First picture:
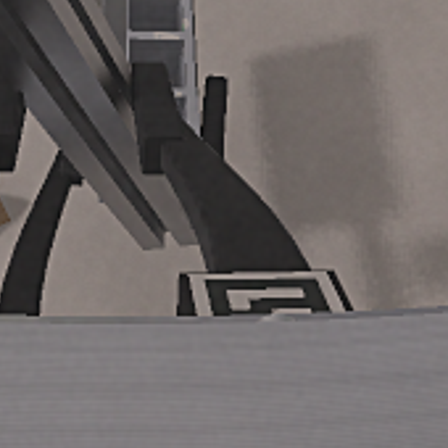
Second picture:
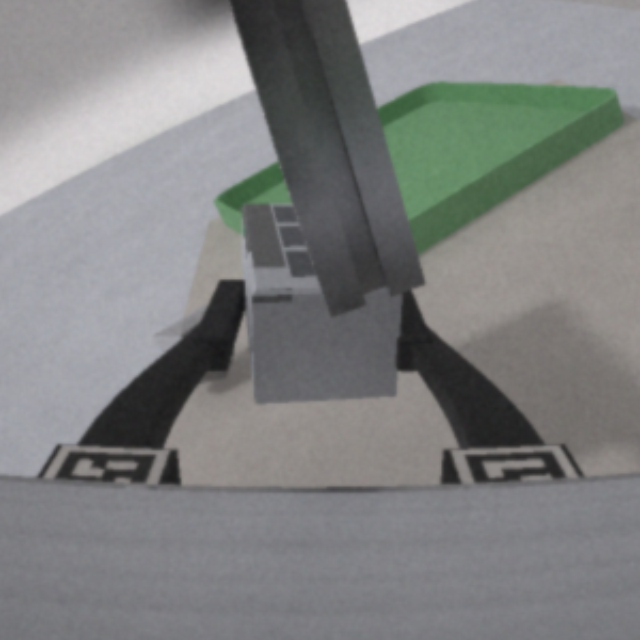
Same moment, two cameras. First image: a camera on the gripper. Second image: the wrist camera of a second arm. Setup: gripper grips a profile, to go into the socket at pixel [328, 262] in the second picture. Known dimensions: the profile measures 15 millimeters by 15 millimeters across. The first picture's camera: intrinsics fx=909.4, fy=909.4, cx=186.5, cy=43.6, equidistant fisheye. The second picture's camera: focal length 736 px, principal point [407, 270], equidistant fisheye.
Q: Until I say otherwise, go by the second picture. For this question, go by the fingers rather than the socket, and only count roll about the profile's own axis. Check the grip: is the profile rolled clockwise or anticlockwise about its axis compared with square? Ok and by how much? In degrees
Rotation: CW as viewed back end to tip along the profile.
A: 0.0°
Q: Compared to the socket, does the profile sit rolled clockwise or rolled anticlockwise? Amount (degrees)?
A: 0.0°
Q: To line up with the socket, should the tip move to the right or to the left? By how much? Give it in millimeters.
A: 7 mm left
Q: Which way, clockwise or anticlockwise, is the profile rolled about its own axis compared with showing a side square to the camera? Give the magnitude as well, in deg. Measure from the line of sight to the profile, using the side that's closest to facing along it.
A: 4.7° anticlockwise
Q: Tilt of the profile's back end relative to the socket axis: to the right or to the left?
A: left
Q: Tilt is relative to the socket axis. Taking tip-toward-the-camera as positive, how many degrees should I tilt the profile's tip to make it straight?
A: 3.1 degrees
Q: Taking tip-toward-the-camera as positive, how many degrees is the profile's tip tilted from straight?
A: -3.1 degrees
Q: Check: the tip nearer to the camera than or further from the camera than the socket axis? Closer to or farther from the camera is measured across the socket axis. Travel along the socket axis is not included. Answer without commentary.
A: nearer
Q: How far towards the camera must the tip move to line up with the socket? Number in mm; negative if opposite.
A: -31
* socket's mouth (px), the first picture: [158, 121]
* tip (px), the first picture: [171, 219]
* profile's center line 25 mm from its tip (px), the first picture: [146, 182]
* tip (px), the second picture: [369, 283]
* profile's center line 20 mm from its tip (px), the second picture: [332, 165]
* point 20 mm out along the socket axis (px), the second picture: [331, 163]
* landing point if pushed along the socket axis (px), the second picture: [367, 324]
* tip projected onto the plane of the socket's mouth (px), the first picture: [169, 229]
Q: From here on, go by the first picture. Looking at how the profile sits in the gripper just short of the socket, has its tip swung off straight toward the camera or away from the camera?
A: Its tip has swung 3.8° away from the camera.
